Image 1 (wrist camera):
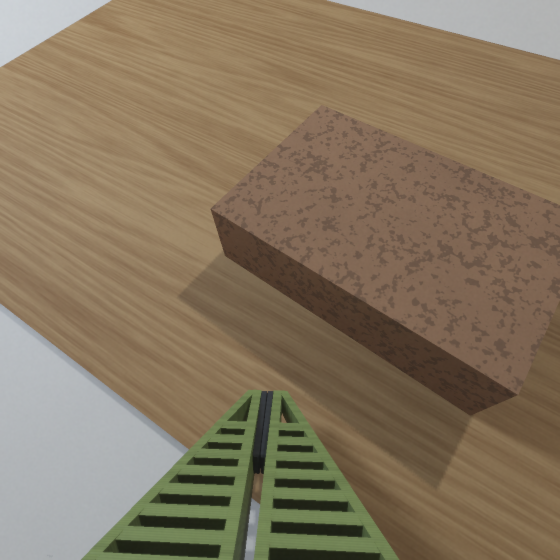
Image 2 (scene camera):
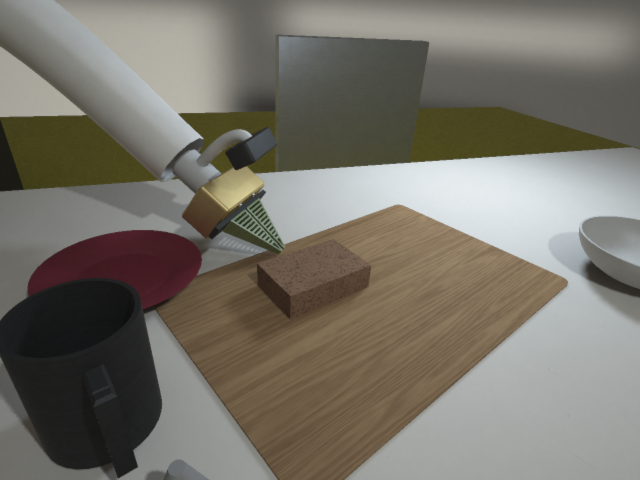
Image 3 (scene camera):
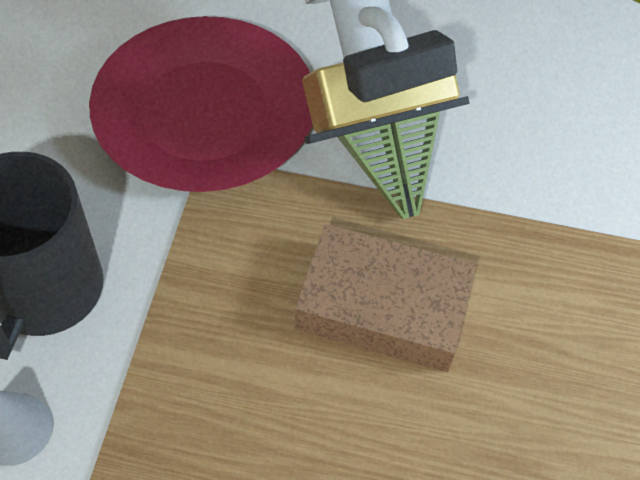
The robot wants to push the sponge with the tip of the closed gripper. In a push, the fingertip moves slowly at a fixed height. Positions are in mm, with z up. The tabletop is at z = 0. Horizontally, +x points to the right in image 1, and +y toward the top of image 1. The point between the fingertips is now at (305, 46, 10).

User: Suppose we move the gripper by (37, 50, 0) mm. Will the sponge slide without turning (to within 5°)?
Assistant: Yes.

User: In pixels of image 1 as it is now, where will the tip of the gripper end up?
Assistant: (367, 264)
